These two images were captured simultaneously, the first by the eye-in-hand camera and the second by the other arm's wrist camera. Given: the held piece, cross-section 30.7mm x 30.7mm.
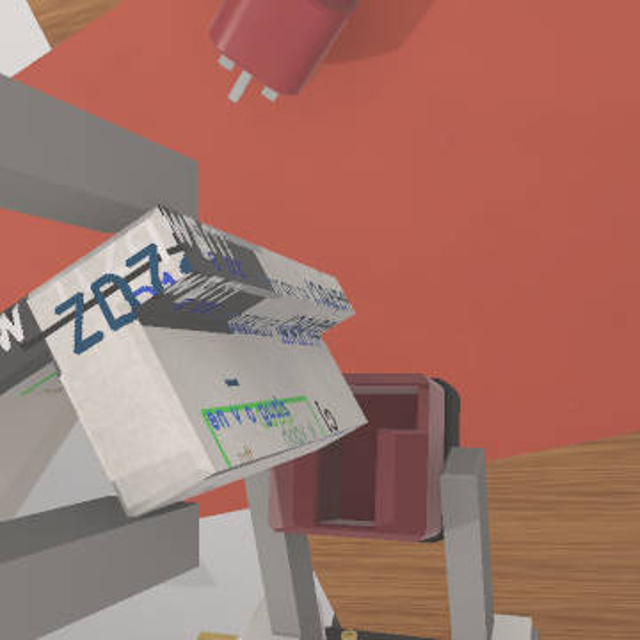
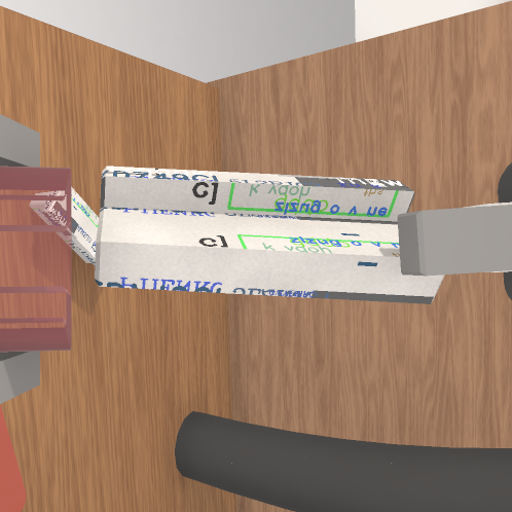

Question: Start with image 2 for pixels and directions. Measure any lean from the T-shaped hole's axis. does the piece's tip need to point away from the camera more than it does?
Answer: no

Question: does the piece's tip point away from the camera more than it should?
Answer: yes

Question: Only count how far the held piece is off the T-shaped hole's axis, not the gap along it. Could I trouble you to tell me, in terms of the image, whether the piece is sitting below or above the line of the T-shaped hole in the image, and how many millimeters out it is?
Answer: Above, 6 mm

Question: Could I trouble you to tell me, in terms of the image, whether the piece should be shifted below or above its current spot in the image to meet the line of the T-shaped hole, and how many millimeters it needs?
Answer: Below, 6 mm

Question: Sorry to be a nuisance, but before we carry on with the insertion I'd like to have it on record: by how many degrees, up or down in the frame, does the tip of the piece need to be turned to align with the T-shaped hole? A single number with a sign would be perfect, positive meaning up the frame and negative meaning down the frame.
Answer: -3°

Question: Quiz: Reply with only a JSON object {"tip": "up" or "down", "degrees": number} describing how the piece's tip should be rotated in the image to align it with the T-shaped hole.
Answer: {"tip": "down", "degrees": 3}

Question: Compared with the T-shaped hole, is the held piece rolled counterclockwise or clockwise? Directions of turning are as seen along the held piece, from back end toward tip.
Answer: Counterclockwise

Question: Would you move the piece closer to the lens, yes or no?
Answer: Yes

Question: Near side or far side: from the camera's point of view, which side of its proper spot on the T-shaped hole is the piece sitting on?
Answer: Far side
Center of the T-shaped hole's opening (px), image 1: x=346, y=454
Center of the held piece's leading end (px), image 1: x=311, y=374
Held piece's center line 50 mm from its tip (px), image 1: x=224, y=377
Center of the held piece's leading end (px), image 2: x=98, y=236
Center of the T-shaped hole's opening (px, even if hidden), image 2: x=67, y=259
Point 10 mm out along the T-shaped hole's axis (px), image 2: x=109, y=259
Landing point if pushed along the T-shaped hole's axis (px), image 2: x=64, y=236
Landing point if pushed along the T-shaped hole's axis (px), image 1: x=324, y=379

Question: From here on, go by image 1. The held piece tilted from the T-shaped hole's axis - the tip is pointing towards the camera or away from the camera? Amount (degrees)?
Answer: Away, 5°
